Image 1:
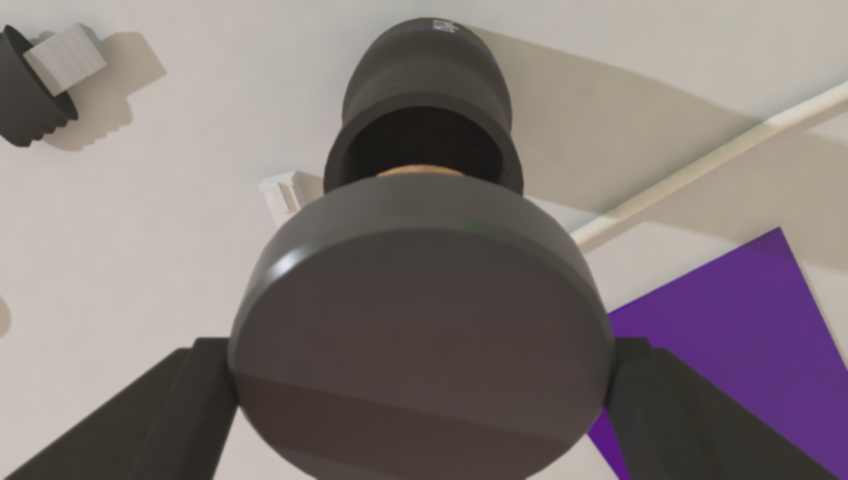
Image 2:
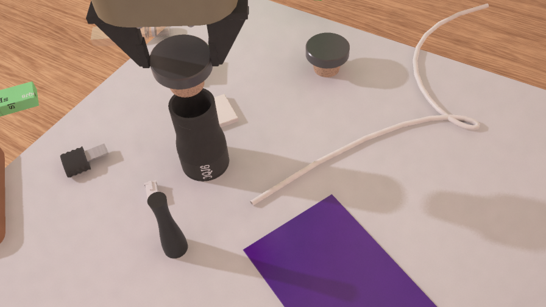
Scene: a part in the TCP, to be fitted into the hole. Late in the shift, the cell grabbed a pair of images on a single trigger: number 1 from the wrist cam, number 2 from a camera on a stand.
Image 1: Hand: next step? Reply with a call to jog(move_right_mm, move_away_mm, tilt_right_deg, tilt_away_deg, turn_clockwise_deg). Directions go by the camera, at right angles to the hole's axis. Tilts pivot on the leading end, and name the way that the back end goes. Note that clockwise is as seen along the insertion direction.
jog(-0.1, 0.0, -2, -6, 0)
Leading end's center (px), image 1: [421, 242]
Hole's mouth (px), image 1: [423, 191]
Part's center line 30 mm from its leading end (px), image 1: [421, 372]
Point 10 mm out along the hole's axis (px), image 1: [422, 212]
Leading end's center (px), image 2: [186, 83]
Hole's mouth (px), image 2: [191, 103]
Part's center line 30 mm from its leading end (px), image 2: [180, 58]
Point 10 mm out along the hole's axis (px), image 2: [189, 94]
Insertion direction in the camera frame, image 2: [0.04, 0.63, 0.77]
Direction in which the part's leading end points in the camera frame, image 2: [0.01, 0.54, 0.84]
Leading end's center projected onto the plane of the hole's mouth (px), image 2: [191, 103]
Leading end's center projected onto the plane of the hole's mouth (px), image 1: [423, 192]
